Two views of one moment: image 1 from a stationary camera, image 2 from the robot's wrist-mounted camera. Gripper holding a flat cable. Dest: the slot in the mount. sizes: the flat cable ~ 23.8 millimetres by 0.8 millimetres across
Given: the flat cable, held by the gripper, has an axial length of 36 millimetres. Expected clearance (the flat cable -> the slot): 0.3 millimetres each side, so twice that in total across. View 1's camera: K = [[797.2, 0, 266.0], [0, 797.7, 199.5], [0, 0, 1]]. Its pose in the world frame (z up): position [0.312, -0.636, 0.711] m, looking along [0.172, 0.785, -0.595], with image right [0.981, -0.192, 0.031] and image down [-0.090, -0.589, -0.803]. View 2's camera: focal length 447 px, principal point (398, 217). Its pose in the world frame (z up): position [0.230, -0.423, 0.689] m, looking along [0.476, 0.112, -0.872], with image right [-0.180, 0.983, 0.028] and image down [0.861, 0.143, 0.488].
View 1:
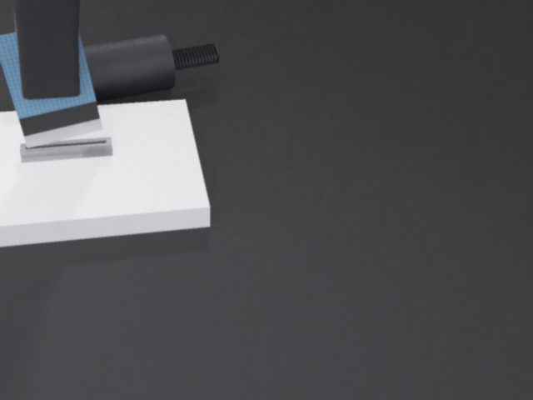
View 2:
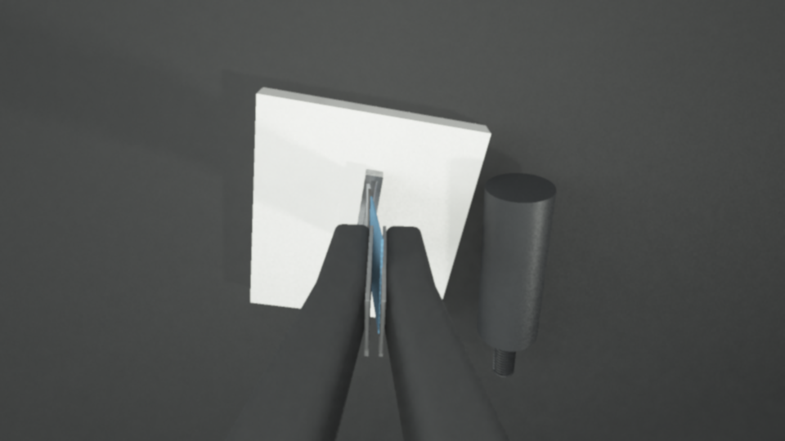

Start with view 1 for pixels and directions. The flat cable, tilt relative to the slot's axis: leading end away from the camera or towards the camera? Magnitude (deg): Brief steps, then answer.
If it were straight, the flat cable would be seen about 58° from end-on
It's seen about 65° from end-on
Its tail end leans 65 - 58 = 7° away from the camera, so its leading end points towards the camera
So: Towards, 7 deg
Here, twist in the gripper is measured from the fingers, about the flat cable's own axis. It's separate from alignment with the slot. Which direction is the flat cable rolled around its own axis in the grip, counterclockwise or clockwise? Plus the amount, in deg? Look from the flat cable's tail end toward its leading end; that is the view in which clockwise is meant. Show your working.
Across its leading end, its midline runs from (28, 147) to (102, 129)
Square in the fingers, that would run from (28, 147) to (102, 129)
So it's rolled about 0°
So: 0 deg
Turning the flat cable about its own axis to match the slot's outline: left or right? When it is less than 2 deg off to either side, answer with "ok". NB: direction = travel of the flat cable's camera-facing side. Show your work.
Across its leading end, its midline runs from (28, 147) to (102, 129)
Matched to the slot, that would run from (28, 145) to (102, 131)
So it's rolled about 7° right
So: Left
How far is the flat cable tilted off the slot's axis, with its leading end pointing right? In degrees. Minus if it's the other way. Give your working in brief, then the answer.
Leading end at (65, 138)
10 mm back along its center line: (57, 109)
If it were straight, that would be at (61, 110)
The difference has a component of 3.9 px left
At about 3.37 px/mm, that's 3.9 / 3.37 = 1.2 mm
Its tail end leans asin(1.2 / 10) = 7° that way, so its leading end points right
So: +7
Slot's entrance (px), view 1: (66, 144)
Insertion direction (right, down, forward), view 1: [-0.03, 0.80, 0.59]
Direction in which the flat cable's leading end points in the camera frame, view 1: [0.11, 0.84, 0.53]
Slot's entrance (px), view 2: (367, 219)
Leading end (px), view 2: (367, 222)
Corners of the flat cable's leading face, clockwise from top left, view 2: (366, 184), (369, 184), (368, 258), (365, 258)
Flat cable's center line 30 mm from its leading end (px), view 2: (377, 274)
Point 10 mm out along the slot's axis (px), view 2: (366, 236)
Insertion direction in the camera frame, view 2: [-0.03, -0.49, 0.87]
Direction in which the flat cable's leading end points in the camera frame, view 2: [-0.14, -0.39, 0.91]
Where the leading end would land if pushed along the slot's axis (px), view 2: (367, 219)
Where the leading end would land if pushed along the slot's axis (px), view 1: (66, 144)
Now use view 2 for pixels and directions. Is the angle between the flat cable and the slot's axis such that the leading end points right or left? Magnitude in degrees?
Left, 6 deg
